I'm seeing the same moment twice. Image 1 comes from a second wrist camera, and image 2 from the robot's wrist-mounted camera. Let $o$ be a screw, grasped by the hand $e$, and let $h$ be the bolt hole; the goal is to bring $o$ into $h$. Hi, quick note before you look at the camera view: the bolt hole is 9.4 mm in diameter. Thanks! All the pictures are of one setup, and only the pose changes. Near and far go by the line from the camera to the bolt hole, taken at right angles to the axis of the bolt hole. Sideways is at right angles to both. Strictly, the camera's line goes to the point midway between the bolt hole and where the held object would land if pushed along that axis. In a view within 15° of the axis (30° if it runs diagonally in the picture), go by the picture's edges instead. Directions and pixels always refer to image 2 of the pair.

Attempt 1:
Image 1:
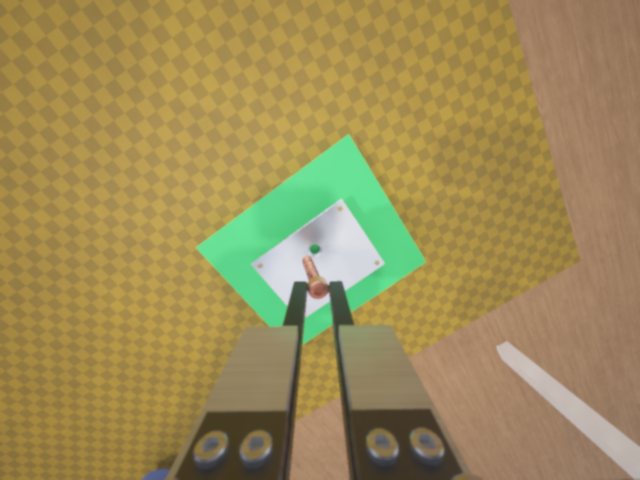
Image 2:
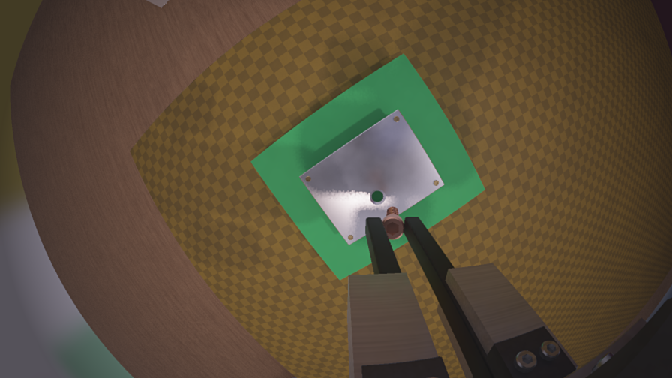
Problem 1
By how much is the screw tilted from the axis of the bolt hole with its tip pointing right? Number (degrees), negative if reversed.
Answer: +5
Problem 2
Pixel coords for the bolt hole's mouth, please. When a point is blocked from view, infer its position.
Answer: (377, 197)
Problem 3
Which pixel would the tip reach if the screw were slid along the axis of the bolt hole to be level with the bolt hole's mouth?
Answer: (387, 199)

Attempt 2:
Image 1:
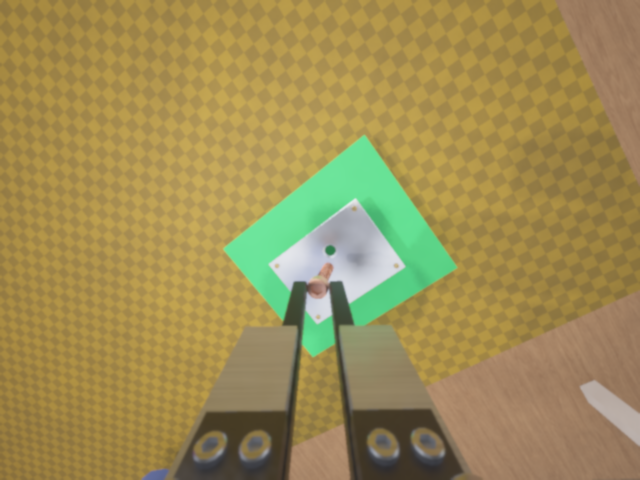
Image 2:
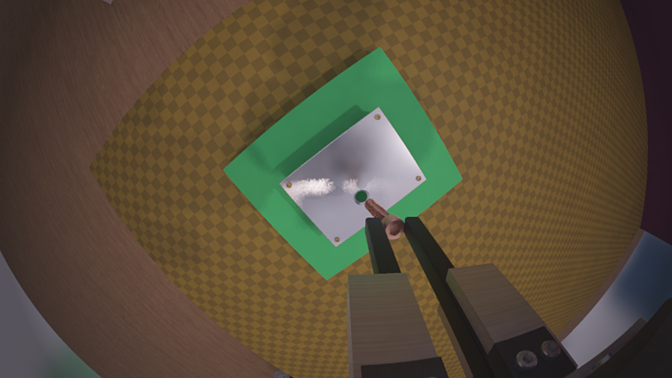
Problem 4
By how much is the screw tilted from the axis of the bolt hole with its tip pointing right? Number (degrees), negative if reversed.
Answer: -6
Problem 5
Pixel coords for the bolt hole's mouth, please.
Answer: (361, 197)
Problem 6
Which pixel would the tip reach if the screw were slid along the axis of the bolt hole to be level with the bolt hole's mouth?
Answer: (361, 191)

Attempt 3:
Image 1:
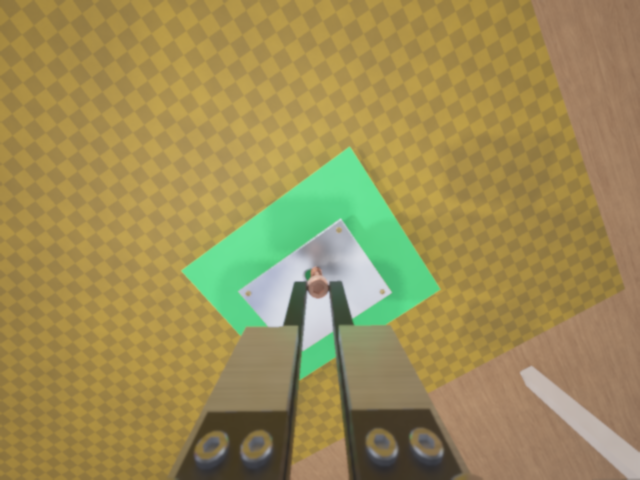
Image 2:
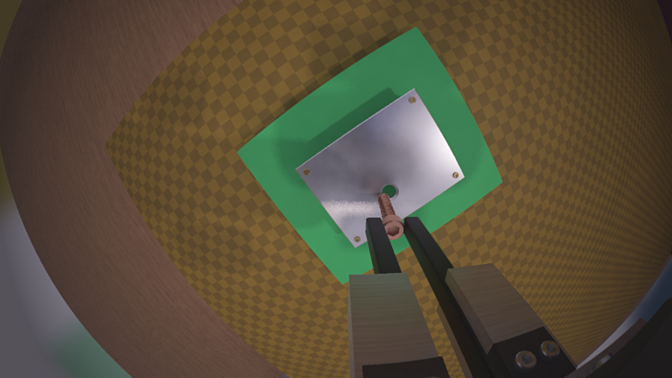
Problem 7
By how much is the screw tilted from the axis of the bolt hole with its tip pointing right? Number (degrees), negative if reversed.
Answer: +3
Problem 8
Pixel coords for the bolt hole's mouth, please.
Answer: (389, 192)
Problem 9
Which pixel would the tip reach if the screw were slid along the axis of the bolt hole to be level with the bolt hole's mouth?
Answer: (383, 197)

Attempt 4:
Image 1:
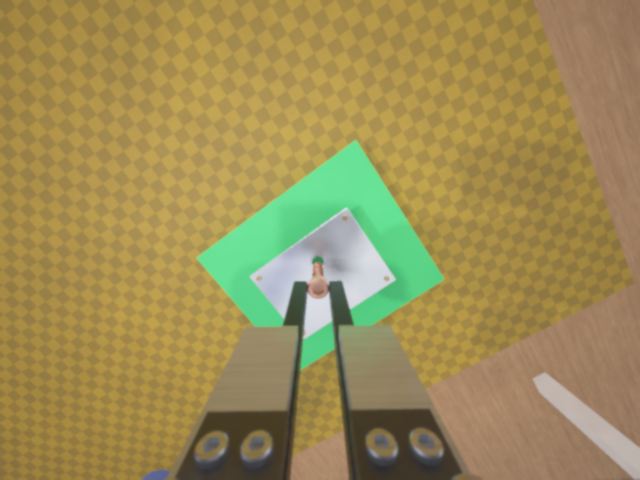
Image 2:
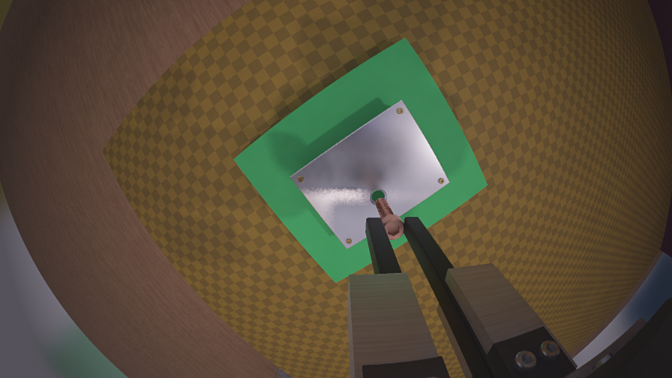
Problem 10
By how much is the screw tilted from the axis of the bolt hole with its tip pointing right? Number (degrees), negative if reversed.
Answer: 0
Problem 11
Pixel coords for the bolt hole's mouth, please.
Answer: (378, 197)
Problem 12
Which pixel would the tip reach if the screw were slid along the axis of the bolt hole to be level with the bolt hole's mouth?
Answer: (378, 197)

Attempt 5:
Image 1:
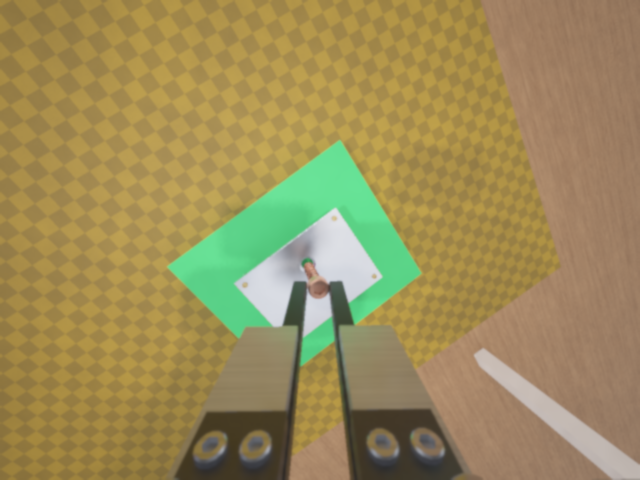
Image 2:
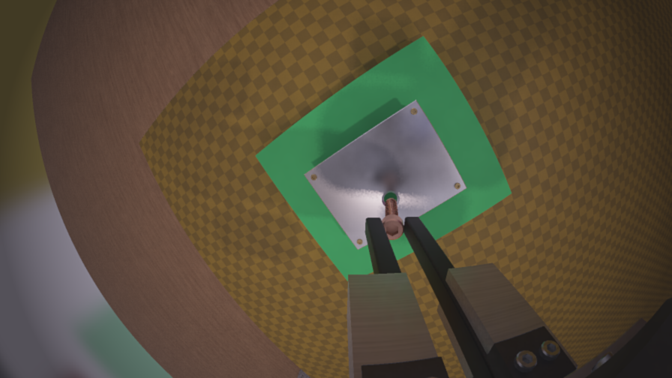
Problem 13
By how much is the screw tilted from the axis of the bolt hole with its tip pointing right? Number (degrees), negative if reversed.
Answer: 0
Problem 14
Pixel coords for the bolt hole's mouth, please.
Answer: (390, 199)
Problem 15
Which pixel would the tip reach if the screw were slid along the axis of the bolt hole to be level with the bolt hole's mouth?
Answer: (390, 199)
